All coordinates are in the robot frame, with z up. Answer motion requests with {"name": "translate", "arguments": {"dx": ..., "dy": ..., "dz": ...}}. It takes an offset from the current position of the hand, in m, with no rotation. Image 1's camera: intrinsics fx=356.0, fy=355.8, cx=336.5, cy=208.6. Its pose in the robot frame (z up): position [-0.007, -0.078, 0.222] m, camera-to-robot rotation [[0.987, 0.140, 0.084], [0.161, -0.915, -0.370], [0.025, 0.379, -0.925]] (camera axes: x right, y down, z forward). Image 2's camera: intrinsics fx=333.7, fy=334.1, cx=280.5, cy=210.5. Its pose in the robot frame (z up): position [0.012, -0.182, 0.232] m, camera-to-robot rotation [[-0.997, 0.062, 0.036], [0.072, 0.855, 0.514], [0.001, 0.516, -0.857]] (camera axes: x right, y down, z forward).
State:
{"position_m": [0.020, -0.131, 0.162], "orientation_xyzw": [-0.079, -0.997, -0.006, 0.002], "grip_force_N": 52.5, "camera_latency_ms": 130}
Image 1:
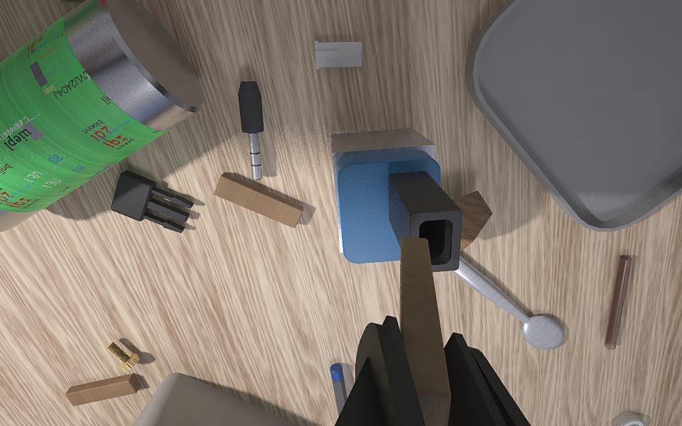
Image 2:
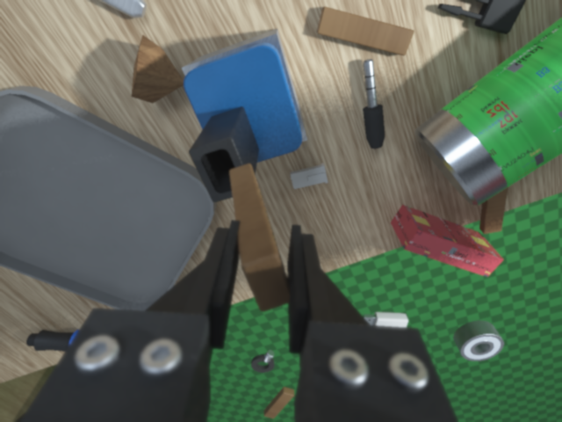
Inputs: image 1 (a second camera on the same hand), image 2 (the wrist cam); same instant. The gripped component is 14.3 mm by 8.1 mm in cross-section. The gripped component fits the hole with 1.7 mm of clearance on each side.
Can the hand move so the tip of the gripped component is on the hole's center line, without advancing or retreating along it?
{"name": "translate", "arguments": {"dx": 0.011, "dy": 0.000, "dz": 0.000}}
